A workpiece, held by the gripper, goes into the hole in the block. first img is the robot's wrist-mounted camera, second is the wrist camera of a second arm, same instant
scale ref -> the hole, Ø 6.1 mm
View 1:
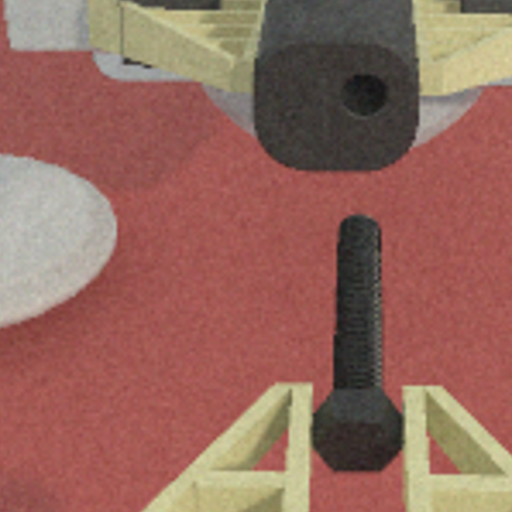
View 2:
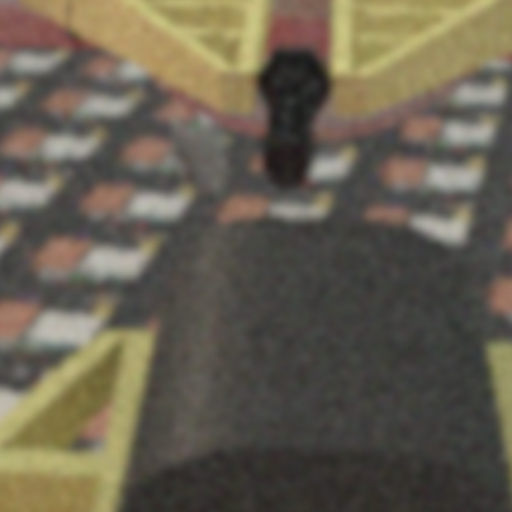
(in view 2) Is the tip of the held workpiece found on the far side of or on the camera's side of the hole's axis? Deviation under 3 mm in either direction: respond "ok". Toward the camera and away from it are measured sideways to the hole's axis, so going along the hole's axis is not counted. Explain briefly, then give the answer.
View 2: leading end at (287, 164), hole at (267, 321)
View 1: leading end at (359, 229), hole at (364, 96)
Let g be the gap along the axis, d the offset away from view 2's camera, and s the offset to the right in view 2
s ≈ 0.6 mm
In view 2 it looks 14.4 mm out along the axis: 0.43 g - 0.9 d = 14.4
In view 1 it looks 14.9 mm out along the axis: 0.44 g + 0.9 d + 0.03 s = 14.9
Solving: g = 33.7 mm, d = 0.1 mm
Answer: ok

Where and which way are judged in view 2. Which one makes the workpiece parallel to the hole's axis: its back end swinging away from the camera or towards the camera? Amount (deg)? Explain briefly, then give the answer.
Leading end at (287, 164)
30 mm back along its center line: (294, 86)
If it were straight, that would be at (294, 68)
The difference has a component of 17.3 px away from the camera
At about 8.9 px/mm, that's 17.3 / 8.9 = 1.9 mm
Its back end leans asin(1.9 / 30) = 4° that way, so its leading end points towards the camera
Answer: towards, 4°
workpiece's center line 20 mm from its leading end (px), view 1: (358, 348)
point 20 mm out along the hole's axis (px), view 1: (364, 170)
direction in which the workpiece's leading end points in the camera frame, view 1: [0.02, -0.65, 0.76]
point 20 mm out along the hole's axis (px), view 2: (276, 217)
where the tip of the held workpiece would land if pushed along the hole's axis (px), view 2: (275, 322)
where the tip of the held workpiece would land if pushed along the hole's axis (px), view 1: (360, 97)
